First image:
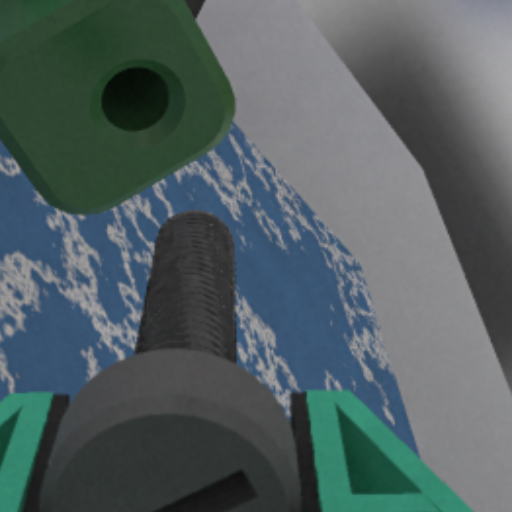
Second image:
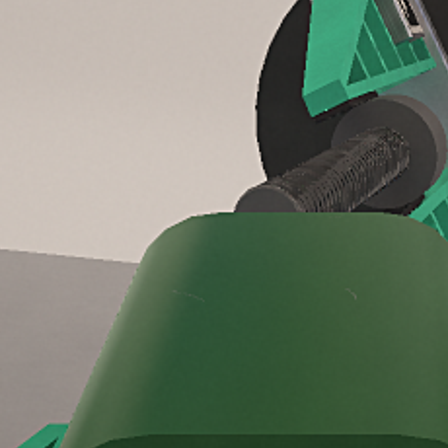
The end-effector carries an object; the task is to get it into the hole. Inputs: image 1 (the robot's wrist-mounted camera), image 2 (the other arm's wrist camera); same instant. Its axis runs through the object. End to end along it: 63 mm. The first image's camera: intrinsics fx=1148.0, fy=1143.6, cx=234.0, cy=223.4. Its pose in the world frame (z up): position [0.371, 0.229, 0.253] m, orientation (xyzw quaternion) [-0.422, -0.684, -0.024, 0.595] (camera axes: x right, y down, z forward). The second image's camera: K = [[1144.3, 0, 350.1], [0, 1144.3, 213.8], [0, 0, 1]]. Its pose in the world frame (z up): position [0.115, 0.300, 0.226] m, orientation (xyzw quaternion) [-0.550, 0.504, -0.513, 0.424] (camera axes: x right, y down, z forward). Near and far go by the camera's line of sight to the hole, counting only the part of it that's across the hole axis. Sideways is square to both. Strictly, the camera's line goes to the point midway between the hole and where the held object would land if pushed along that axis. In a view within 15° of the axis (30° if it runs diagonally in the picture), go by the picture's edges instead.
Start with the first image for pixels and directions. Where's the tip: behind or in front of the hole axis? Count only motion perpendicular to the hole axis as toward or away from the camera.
behind
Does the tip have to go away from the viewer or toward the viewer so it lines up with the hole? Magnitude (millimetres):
4 mm toward
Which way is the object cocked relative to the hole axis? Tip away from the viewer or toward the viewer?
away
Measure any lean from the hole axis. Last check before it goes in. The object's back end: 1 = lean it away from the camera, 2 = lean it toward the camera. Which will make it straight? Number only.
1
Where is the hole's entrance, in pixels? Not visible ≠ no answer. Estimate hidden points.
(138, 104)
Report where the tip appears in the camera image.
(195, 246)
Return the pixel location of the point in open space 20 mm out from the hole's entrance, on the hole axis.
(167, 162)
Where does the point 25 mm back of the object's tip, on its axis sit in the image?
(188, 322)
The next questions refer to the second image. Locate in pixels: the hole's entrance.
(284, 332)
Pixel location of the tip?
(266, 222)
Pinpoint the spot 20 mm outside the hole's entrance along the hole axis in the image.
(293, 253)
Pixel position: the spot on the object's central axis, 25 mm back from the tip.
(329, 186)
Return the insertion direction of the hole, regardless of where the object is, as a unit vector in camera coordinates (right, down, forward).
[0.00, 0.36, -0.93]
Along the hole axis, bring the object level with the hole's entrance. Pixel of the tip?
(243, 349)
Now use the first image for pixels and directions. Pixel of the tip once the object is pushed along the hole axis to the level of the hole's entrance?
(140, 132)
